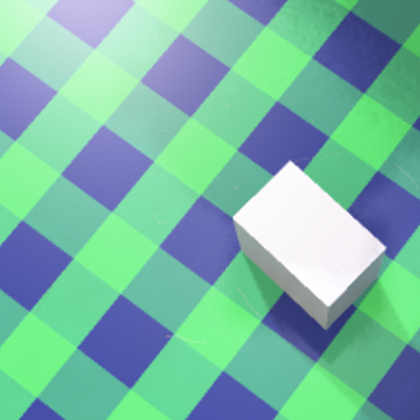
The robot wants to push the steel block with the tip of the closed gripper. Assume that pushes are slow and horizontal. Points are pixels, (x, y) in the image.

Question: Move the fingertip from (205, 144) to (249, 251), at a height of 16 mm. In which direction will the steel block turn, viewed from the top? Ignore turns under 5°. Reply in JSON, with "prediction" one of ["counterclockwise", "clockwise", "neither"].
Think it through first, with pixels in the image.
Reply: In the image, it goes mostly down.
The center of mass is at (309, 249).
The push's line passes left of the center of mass.
Pushing down, left of the center of mass, turns it counterclockwise.
Answer: {"prediction": "counterclockwise"}
